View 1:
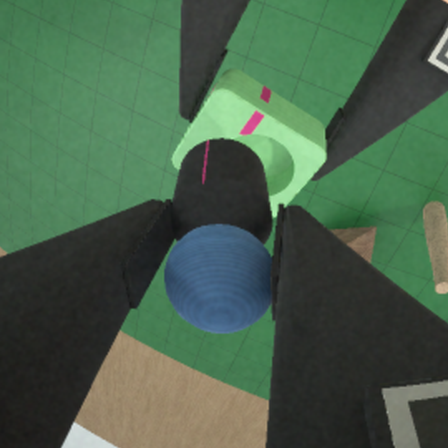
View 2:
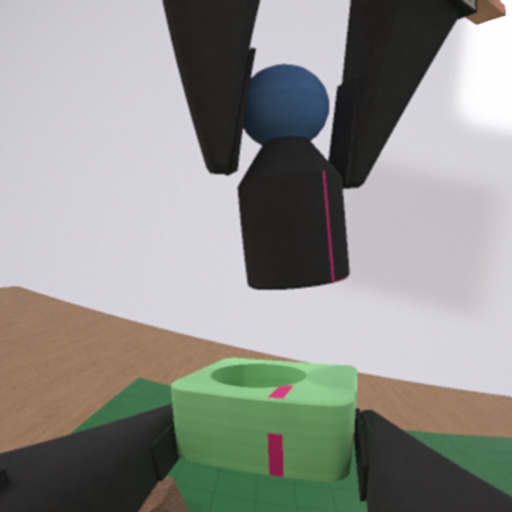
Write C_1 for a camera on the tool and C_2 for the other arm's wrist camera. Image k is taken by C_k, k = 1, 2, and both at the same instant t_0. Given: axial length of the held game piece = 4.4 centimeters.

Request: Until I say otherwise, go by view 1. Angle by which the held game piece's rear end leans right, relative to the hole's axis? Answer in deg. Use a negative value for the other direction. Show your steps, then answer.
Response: Leading end at (222, 176)
30 mm back along its center line: (220, 258)
If it were straight, that would be at (191, 271)
The difference has a component of 25.5 px right
At about 5.8 px/mm, that's 25.5 / 5.8 = 4.4 mm
Its rear end leans asin(4.4 / 30) = 8° that way, so its leading end points left
Final answer: +8

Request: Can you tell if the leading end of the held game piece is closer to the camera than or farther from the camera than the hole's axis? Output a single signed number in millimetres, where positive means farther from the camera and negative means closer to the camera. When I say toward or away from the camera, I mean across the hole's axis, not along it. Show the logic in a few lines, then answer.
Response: View 1: leading end at (222, 176), hole at (256, 167)
View 2: leading end at (298, 280), hole at (258, 374)
Let g be the gap along the axis, d the offset away from view 1's camera, and s the offset to the right in view 1
s ≈ -7.9 mm
In view 1 it looks 3.9 mm out along the axis: 0.57 g + 0.82 d + 0.05 s = 3.9
In view 2 it looks 18.0 mm out along the axis: 0.97 g + 0.25 d = 18.0
Solving: g = 21.0 mm, d = -9.3 mm
Final answer: -9.3

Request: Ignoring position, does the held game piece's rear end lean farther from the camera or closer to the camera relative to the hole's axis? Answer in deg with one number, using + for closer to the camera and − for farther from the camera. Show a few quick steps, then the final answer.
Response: Leading end at (222, 176)
30 mm back along its center line: (220, 258)
If it were straight, that would be at (191, 271)
The difference has a component of 17.4 px closer to the camera
At about 3.6 px/mm, that's 17.4 / 3.6 = 4.8 mm
Its rear end leans asin(4.8 / 30) = 9° that way, so its leading end points farther from the camera
Final answer: +9

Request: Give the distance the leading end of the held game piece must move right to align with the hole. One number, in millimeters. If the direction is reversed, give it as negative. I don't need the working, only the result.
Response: +7.9
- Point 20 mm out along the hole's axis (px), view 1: (246, 211)
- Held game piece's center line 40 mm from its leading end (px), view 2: (282, 86)
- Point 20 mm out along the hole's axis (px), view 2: (259, 285)
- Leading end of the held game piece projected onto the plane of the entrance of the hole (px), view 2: (297, 385)
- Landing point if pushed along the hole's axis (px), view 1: (236, 132)

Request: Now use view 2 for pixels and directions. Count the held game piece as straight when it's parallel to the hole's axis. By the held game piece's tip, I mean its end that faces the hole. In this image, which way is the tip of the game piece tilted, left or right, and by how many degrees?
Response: Right, 8 degrees

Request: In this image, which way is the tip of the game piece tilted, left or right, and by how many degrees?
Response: Right, 8 degrees
